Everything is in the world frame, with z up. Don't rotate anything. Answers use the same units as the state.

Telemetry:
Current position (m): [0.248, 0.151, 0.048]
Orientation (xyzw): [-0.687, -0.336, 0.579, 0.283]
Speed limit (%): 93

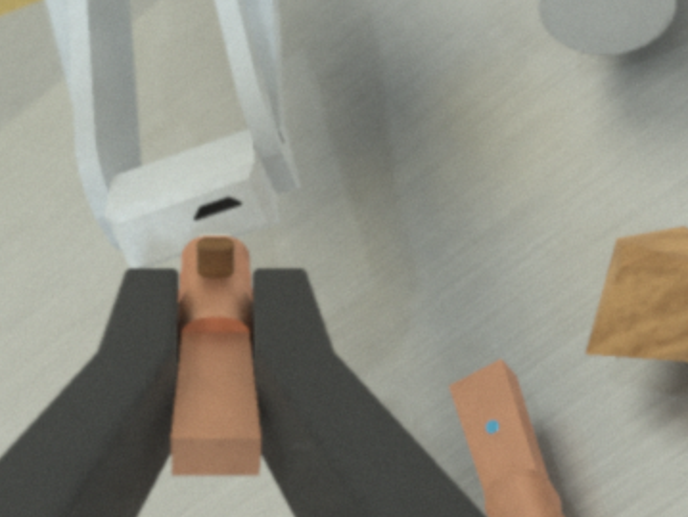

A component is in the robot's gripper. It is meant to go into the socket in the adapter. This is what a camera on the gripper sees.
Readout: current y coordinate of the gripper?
0.151 m
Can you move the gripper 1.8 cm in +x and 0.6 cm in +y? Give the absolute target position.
[0.266, 0.157, 0.048]
